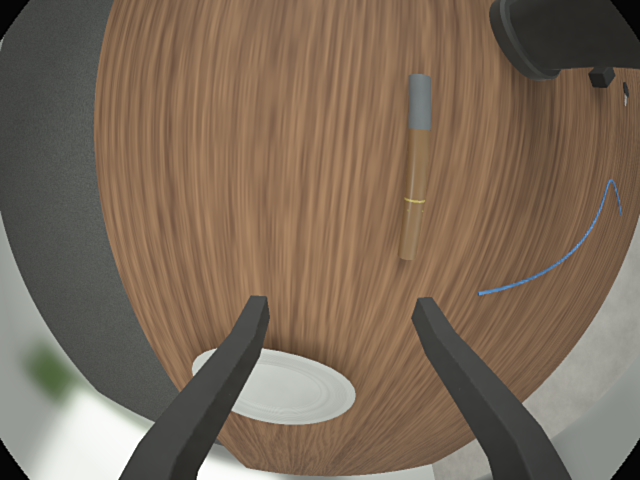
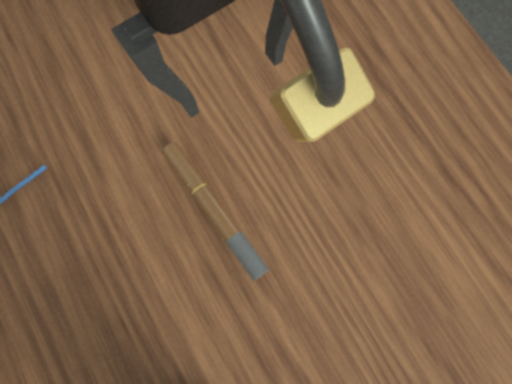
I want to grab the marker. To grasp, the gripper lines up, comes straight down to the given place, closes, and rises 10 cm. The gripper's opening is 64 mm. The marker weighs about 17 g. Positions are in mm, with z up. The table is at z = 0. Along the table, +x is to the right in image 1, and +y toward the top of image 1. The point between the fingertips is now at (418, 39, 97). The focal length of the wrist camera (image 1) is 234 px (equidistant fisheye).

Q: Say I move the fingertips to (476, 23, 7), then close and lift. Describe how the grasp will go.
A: It's held firmly, and lifts cleanly.
